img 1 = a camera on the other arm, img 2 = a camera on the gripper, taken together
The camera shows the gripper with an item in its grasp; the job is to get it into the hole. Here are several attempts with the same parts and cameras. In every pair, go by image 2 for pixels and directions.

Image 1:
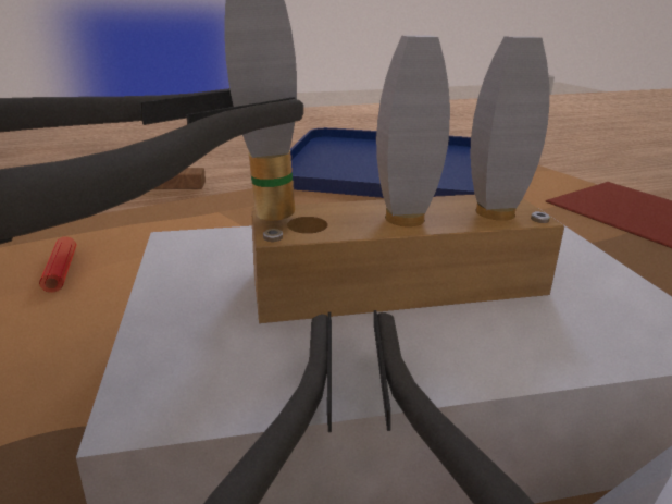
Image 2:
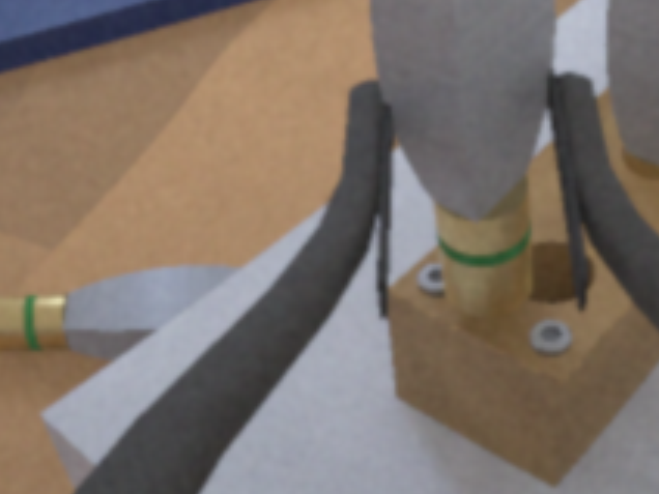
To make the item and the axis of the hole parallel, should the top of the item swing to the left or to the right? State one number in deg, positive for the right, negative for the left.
2
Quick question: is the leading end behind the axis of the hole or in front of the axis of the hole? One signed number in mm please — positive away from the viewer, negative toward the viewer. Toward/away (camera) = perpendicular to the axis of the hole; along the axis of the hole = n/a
-5.5
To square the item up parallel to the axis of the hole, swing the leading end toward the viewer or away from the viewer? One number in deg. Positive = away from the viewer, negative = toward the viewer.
-3
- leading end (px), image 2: [488, 285]
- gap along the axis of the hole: 2.9 mm

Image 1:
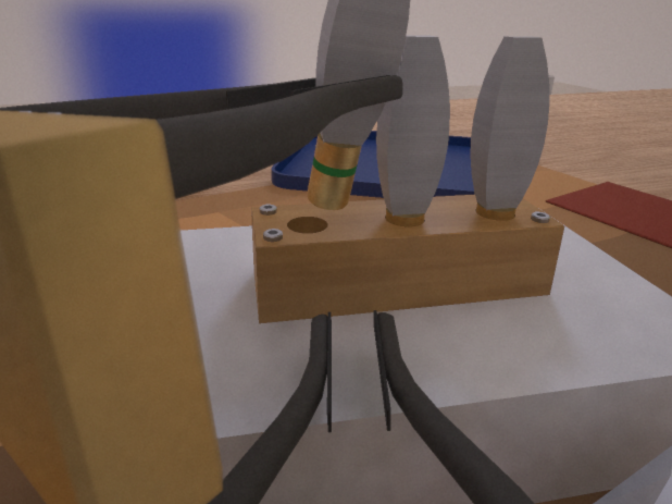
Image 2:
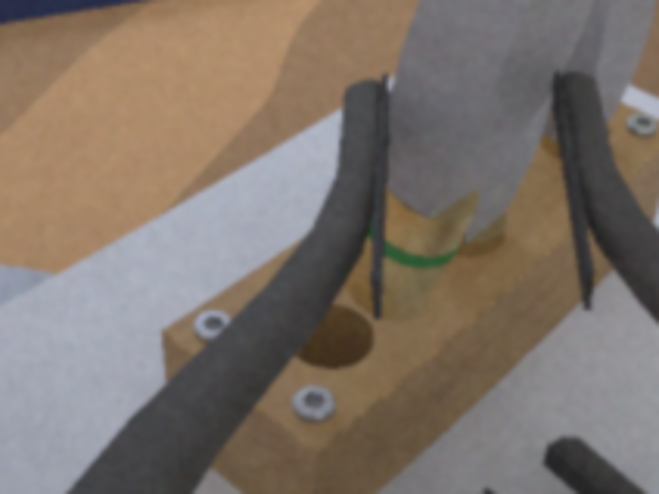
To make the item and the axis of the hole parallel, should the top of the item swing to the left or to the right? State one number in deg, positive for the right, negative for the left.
-13
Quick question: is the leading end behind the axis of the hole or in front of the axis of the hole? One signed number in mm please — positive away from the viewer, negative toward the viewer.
0.6
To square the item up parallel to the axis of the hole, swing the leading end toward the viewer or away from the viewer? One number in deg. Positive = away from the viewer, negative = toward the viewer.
0
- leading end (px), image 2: [387, 288]
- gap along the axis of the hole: 10.5 mm

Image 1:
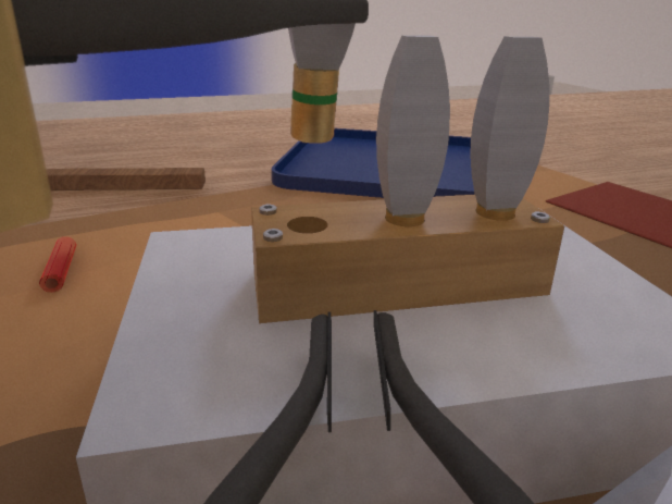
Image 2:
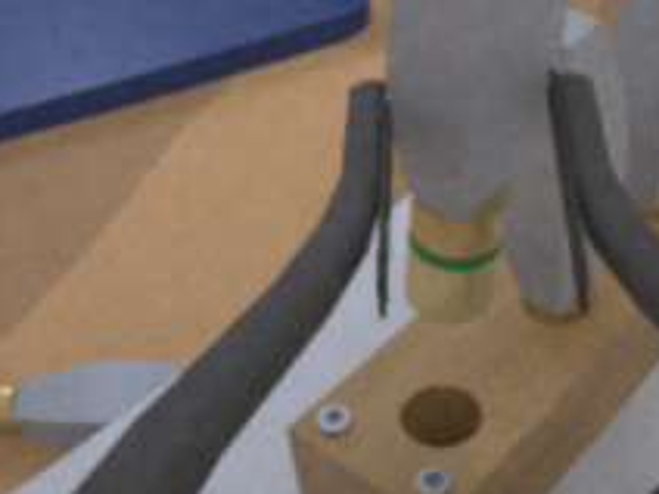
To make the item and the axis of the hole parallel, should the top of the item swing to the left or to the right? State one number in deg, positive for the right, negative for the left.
-6
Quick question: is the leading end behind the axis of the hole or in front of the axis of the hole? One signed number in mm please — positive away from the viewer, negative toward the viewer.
-0.1
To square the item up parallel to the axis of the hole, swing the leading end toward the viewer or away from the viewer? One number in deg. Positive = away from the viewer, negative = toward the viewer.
-1
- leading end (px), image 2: [448, 293]
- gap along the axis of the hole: 29.2 mm

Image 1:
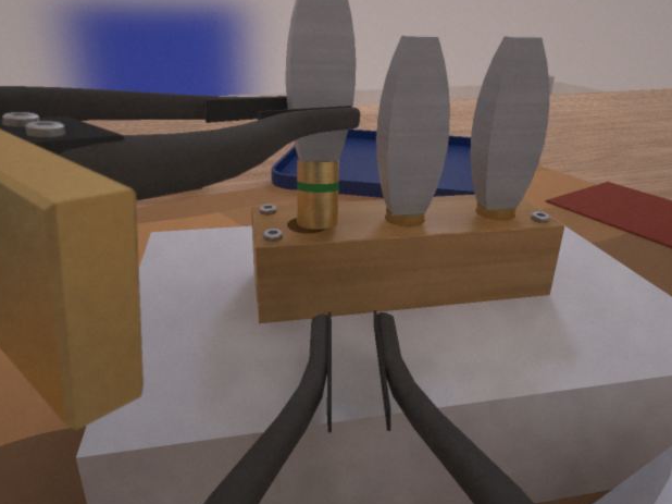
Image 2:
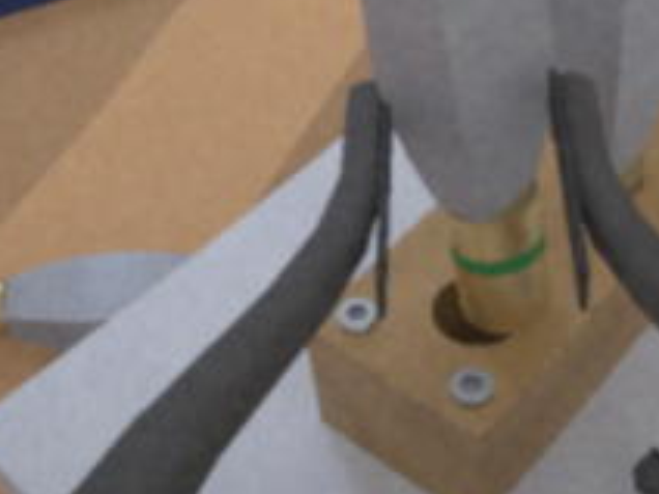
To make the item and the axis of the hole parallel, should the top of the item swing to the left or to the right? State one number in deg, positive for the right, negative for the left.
8
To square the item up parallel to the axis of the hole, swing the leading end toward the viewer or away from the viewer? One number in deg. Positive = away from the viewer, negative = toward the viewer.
8
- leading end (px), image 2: [508, 303]
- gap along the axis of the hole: 1.3 mm
